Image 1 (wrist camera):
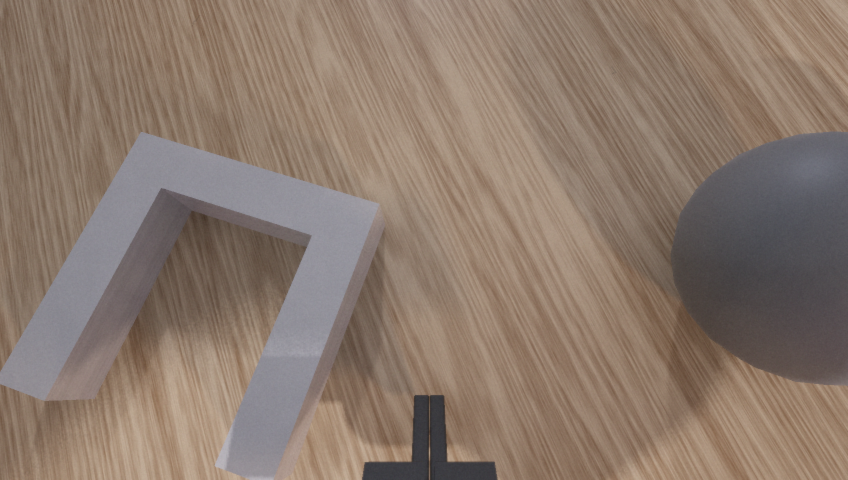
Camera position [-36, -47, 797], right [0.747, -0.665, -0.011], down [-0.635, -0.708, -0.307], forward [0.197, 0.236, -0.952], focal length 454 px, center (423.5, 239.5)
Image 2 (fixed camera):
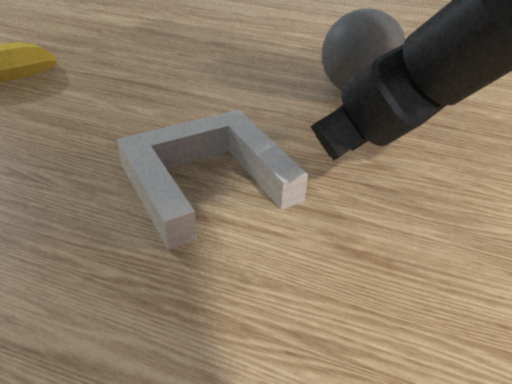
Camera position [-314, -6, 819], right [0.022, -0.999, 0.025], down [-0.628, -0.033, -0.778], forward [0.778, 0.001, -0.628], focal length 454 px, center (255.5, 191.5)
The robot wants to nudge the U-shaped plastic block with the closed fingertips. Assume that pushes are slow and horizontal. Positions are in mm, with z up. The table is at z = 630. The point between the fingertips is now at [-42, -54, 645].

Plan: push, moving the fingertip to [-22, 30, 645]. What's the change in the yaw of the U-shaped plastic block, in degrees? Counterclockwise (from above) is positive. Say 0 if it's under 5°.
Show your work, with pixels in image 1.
The push goes from [429, 417] to [315, 194].
In image 1, it goes mostly up.
The center of mass is at [224, 270]. Projected to the push's height, it's at [218, 267].
The push's line passes right of the center of mass.
Pushing up, right of the center of mass, turns it counterclockwise.
Answer: 24

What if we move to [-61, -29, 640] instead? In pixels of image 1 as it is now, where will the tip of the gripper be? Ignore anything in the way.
[333, 397]

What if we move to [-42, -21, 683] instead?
[339, 319]

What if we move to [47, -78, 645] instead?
[672, 287]

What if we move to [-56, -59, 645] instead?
[404, 464]

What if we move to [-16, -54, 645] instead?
[488, 361]
